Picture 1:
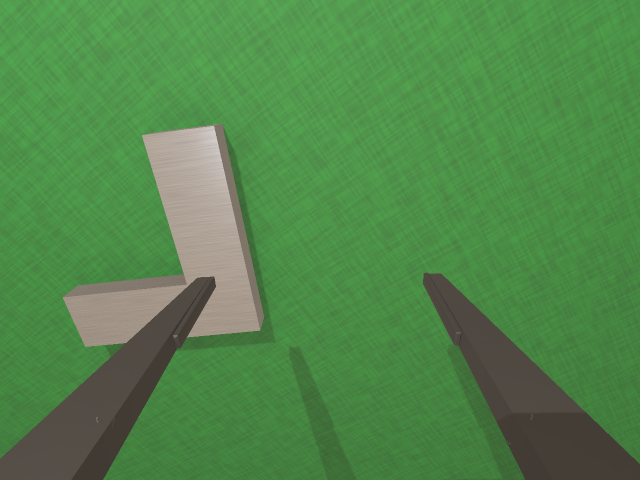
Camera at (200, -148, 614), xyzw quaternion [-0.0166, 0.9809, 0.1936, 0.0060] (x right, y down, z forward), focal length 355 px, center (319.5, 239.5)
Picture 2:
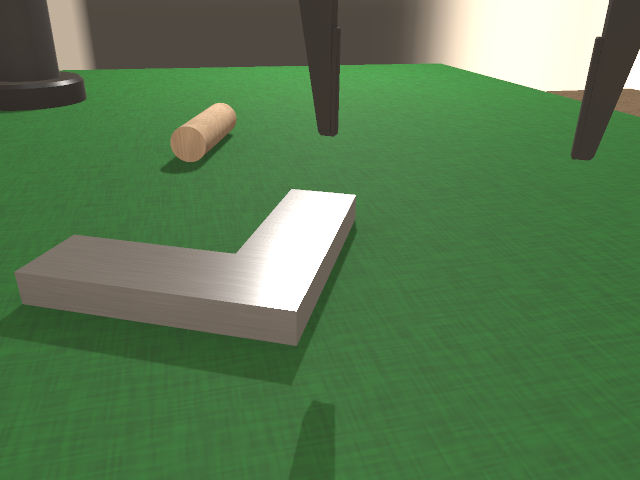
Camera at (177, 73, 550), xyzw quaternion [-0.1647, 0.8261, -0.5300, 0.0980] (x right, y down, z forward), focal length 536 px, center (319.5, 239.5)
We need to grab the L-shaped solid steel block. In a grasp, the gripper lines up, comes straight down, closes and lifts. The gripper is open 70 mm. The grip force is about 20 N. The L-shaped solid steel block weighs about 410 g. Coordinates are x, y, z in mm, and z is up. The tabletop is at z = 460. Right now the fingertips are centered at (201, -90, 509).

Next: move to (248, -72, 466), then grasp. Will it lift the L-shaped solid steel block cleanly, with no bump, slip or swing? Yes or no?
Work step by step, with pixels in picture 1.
Open fingertips: (144, 267) and (293, 265)
Their height above the table: 6 mm
Way in: clear.
The fingers overlap it by 5 mm from their tips.
Width at the pads: 29 mm
Once gripped, the pads press on it about 5° from head-on.
Weight: about 410 g
Center of mass: (182, 268), 16 mm horizontally from the middle of where it's gripped
The pads can hold that.
Answer: Yes
